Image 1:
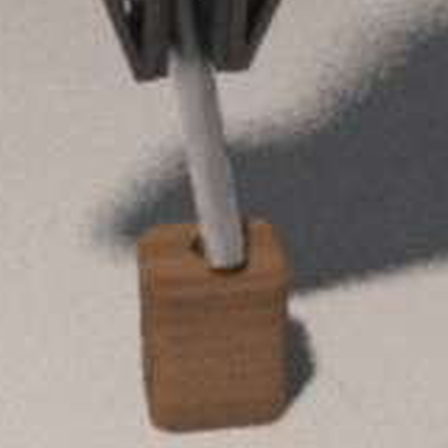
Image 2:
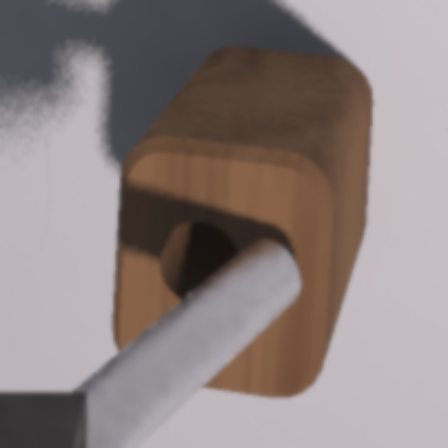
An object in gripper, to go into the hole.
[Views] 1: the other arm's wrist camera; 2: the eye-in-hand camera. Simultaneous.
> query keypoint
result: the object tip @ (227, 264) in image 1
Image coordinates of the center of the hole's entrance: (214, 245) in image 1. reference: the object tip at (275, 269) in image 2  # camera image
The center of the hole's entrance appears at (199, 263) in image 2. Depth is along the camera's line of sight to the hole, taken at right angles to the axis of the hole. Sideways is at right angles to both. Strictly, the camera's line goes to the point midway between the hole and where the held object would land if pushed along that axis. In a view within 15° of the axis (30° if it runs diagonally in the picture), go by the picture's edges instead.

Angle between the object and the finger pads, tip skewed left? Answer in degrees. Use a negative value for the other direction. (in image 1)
-6

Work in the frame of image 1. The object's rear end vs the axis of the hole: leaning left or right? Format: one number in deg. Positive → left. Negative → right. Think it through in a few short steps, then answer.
Tip at (227, 264)
30 mm back along its center line: (196, 94)
If it were straight, that would be at (227, 112)
The difference has a component of 30.8 px left
At about 5.92 px/mm, that's 30.8 / 5.92 = 5.2 mm
Its rear end leans asin(5.2 / 30) = 10° that way, so its tip points right
Final answer: 10

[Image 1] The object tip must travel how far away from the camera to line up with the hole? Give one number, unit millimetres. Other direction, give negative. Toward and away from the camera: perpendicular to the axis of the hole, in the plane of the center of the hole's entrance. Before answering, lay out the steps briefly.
Image 1: tip at (227, 264), hole at (214, 245)
Image 2: tip at (275, 269), hole at (199, 263)
Let g be the gap along the axis, d the offset away from image 1's camera, and s the offset to the right in image 1
s ≈ 2.4 mm
In image 1 it looks -3.3 mm out along the axis: 0.84 g + 0.54 d = -3.3
In image 2 it looks 7.0 mm across the axis (right is positive): -0.95 d - 0.3 s = 7.0
Solving: g = 1.3 mm, d = -8.1 mm
Final answer: 8.1

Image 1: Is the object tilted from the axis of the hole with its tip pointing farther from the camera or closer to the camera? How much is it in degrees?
22° closer
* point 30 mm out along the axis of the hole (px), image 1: (213, 95)
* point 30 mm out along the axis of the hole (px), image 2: (103, 436)
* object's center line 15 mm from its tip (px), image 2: (183, 350)
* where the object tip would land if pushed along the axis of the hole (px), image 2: (278, 263)
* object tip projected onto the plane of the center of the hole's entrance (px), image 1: (227, 270)
